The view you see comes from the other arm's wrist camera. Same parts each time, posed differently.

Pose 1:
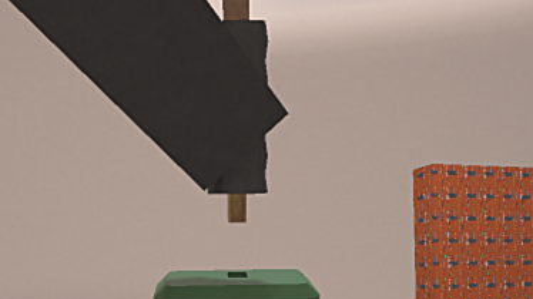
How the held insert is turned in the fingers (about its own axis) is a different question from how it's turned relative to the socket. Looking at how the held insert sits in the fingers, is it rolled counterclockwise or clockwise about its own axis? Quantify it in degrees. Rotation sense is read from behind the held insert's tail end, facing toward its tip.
0°
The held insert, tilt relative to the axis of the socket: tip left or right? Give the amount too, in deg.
0°
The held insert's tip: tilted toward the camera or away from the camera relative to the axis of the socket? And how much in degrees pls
0°
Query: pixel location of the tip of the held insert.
[236, 221]
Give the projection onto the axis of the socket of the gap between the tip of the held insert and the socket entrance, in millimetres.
9

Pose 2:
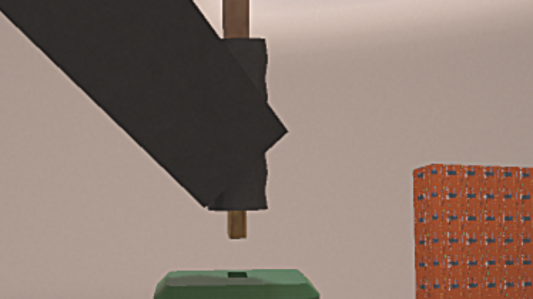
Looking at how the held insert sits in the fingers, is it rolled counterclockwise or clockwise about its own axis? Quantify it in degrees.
0°
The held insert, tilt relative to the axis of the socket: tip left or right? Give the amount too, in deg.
0°
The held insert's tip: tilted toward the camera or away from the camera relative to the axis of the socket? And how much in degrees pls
0°
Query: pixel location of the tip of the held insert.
[237, 236]
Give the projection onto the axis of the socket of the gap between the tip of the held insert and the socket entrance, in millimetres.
7

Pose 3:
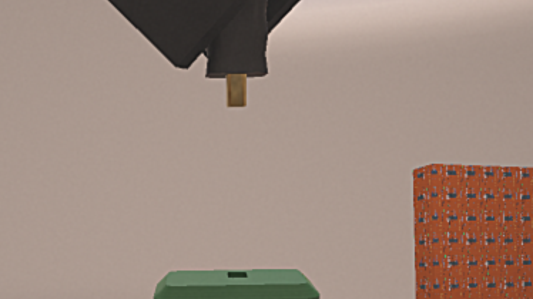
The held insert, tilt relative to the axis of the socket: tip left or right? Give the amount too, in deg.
0°
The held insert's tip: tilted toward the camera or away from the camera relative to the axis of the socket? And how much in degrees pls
0°
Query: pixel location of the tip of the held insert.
[236, 107]
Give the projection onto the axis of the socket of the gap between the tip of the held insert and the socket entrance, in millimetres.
28
